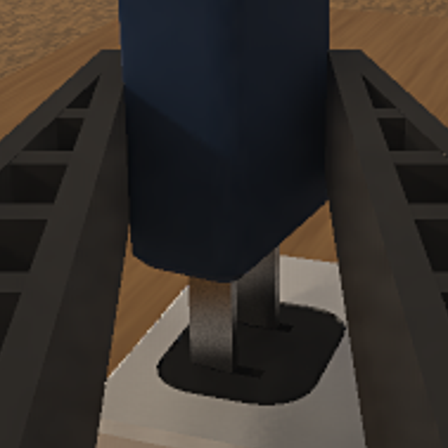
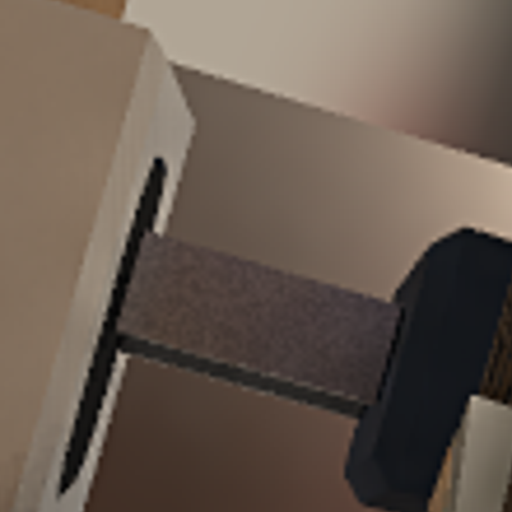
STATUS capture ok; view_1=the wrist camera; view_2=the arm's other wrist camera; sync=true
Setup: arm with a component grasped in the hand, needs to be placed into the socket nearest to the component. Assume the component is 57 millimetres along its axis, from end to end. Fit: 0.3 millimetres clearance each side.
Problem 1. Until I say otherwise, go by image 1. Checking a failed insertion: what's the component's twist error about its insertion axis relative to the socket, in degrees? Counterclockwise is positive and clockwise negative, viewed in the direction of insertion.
-8°

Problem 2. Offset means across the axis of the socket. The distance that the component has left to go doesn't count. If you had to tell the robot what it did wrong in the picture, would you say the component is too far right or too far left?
I'd say it's too far left.

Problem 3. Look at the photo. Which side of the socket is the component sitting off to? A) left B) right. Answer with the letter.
A

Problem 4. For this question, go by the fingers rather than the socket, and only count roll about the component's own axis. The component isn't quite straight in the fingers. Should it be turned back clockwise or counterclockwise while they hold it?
It should be turned back counterclockwise, 28 degrees.
